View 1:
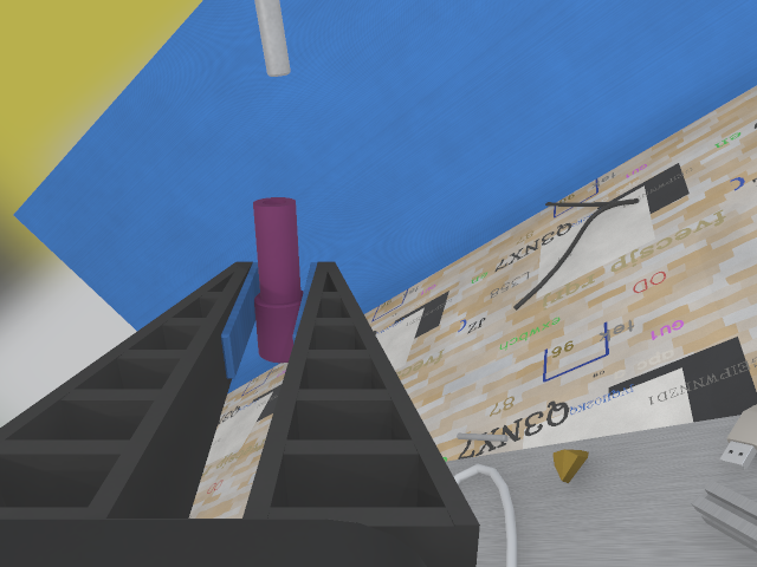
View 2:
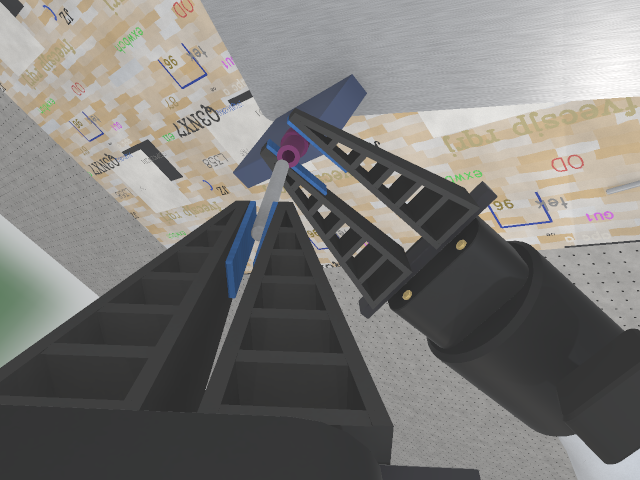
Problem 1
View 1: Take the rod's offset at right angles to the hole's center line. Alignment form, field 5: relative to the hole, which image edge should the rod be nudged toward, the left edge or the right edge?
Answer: Left edge
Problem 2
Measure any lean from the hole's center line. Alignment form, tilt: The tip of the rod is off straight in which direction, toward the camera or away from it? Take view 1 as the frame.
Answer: The tip is off straight by 4° away from the camera.
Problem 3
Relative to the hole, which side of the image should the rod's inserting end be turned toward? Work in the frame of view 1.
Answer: Left
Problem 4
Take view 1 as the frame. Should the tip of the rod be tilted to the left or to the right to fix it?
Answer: The tip should be tilted to the left.
